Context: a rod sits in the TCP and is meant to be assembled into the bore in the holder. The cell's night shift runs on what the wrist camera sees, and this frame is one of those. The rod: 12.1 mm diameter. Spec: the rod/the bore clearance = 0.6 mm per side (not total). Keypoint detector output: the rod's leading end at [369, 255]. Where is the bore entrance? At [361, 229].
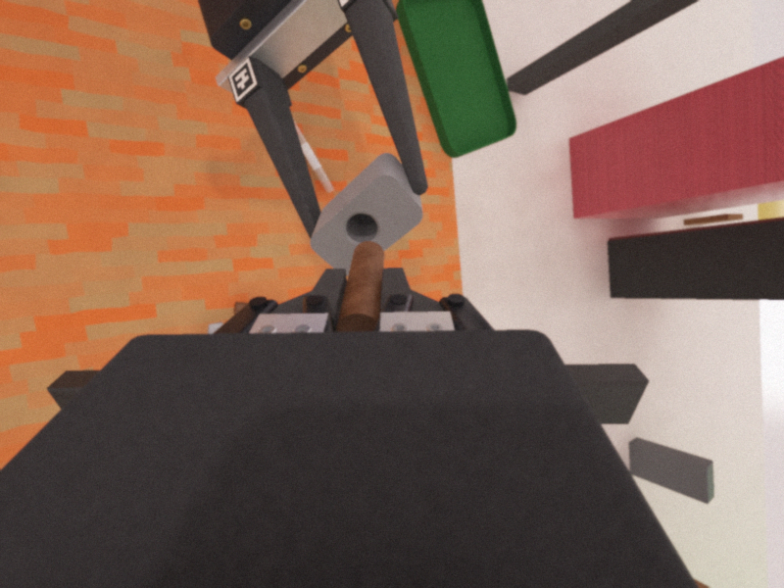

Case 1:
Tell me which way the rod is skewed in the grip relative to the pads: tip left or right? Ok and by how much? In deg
0°
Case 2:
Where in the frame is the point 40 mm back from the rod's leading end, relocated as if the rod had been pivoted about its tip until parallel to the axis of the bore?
[361, 323]
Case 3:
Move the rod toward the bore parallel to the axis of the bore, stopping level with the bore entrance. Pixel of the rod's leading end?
[370, 237]
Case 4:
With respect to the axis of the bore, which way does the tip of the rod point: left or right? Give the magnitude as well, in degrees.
right, 1°
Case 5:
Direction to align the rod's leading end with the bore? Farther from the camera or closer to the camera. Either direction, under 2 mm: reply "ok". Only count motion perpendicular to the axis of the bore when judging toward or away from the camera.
closer
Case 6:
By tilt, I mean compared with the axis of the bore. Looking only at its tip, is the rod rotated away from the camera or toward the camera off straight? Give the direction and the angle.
Away from the camera, 5°
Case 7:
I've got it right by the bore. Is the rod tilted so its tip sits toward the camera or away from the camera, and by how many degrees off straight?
Tip away from the camera, 5°
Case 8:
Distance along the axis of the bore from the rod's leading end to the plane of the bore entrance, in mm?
15.0 mm
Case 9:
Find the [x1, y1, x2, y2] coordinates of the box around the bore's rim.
[345, 214, 377, 243]
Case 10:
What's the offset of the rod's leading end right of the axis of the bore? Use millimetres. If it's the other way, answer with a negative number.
4.2
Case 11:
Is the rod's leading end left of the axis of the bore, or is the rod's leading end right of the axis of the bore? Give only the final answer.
right
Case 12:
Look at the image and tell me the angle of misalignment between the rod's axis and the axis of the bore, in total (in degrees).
5°
